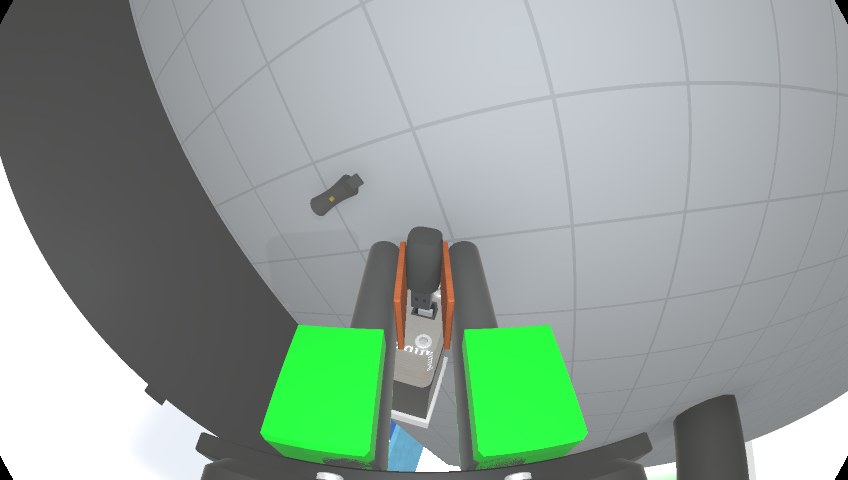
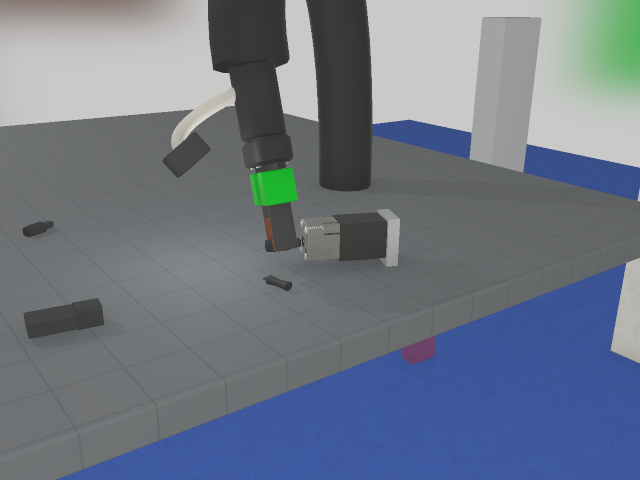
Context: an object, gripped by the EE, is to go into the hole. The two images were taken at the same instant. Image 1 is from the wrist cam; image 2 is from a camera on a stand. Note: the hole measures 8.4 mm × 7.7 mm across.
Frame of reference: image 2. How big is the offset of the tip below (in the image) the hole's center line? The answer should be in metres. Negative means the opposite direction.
+0.0005

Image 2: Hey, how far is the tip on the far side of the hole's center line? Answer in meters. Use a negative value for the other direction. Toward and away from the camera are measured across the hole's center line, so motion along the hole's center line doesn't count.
-0.0015

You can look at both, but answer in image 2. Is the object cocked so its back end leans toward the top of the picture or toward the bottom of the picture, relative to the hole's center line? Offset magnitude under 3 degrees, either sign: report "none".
none

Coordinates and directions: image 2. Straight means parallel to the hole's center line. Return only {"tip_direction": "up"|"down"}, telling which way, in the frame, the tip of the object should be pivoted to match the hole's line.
{"tip_direction": "down"}

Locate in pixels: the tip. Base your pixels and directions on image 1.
(422, 302)

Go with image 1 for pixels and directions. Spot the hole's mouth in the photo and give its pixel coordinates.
(425, 308)

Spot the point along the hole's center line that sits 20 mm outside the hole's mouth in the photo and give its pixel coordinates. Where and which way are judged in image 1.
(427, 277)

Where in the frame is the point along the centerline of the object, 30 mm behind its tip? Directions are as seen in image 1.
(424, 248)

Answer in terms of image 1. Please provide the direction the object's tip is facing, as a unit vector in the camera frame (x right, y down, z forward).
[-0.03, 0.81, 0.59]

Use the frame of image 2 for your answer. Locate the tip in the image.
(300, 242)

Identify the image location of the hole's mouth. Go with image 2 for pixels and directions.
(303, 241)

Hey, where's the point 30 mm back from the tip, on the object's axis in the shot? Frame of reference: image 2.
(271, 245)

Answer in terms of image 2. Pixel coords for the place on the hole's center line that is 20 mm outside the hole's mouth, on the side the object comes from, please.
(284, 243)

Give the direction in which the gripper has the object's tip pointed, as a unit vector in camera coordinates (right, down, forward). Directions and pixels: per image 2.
[0.97, -0.11, 0.23]

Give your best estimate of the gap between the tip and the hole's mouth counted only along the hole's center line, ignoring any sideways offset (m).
0.0035 m

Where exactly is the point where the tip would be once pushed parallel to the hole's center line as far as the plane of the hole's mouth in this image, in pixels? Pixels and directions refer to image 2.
(303, 242)

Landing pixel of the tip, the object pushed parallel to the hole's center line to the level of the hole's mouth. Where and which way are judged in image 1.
(422, 307)

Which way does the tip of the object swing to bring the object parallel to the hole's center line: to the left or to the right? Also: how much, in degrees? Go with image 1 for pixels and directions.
0 degrees

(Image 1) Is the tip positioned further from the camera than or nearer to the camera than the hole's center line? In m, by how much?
further, 0.0003 m
